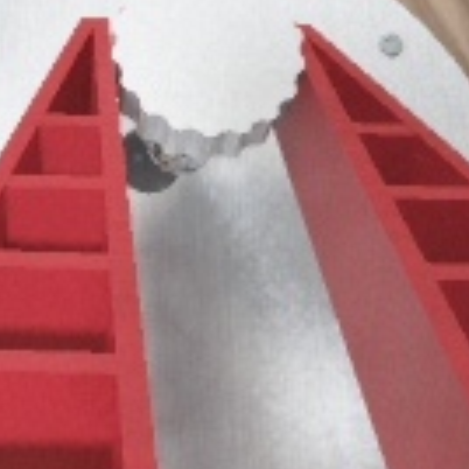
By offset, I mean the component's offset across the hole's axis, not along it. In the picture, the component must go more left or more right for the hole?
More left

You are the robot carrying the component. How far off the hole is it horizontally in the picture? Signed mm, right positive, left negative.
+4.0 mm

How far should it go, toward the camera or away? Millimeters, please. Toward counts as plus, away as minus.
-1.2 mm

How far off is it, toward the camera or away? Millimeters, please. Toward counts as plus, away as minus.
+1.2 mm

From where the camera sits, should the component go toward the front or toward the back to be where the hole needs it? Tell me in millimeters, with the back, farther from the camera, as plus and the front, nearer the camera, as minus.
+1.2 mm

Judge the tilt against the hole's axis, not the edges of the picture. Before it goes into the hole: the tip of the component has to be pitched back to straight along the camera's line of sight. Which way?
Away from the lens

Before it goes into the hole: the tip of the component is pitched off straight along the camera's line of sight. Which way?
Toward the lens
